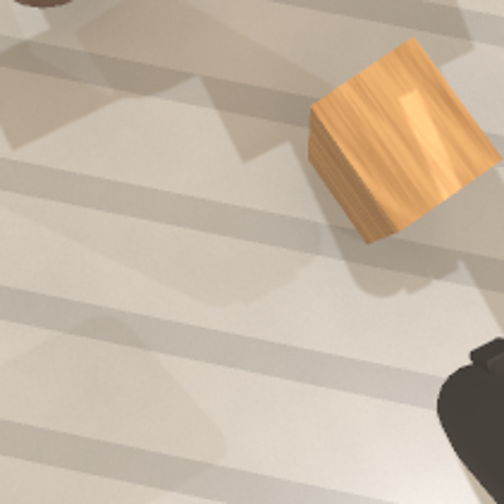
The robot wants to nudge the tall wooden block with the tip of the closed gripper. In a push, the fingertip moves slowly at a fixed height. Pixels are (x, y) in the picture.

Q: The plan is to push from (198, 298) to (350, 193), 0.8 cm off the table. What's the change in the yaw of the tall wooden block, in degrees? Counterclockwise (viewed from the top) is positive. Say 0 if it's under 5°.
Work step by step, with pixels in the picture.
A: In the picture, it goes mostly right.
The center of mass is at (386, 159). Projected to the push's height, it's at (375, 173).
The push's line passes through the center of mass.
Pushing right, through the center of mass, slides it with almost no turn.
Answer: 0
